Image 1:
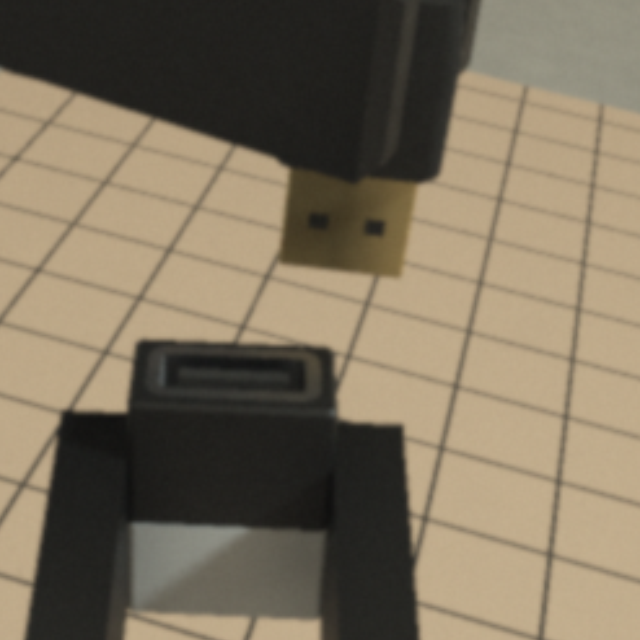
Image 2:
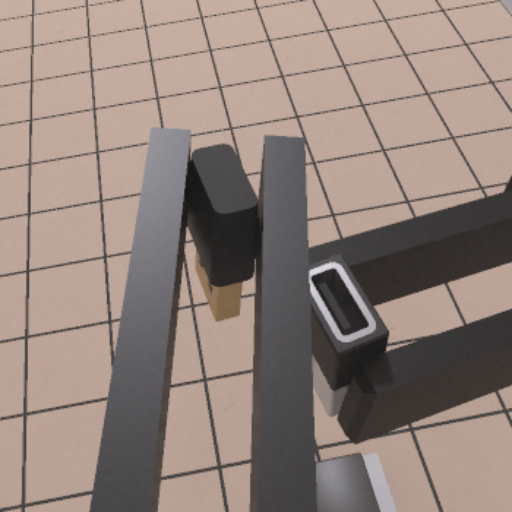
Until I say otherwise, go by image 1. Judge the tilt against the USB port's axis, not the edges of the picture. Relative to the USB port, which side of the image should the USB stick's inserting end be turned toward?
Right
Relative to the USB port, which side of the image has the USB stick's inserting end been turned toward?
Left
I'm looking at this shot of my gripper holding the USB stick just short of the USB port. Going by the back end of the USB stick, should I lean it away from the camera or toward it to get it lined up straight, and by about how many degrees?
Away from the camera, 5°
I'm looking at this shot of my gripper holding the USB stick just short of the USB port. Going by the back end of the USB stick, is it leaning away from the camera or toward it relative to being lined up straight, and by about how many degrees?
Toward the camera, 5°
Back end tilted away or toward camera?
toward
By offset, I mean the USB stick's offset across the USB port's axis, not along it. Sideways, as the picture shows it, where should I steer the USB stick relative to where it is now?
Further left
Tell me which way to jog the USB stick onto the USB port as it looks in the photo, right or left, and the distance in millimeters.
Left, 9.1 millimeters
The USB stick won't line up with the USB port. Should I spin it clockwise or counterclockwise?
Spin it 4° counterclockwise.
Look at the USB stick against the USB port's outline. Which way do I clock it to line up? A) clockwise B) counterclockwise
B
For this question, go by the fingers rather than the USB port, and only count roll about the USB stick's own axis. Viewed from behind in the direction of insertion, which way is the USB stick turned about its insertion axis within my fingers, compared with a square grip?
Anticlockwise
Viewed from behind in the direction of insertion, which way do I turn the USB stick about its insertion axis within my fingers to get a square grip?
Clockwise
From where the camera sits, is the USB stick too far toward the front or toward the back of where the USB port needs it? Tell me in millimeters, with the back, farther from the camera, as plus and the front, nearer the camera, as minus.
+19.6 mm
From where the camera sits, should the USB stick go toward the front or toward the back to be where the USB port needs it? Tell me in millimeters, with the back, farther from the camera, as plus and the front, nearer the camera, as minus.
-19.6 mm
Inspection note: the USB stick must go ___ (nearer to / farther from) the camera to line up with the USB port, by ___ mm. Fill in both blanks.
Nearer to, 19.6 mm
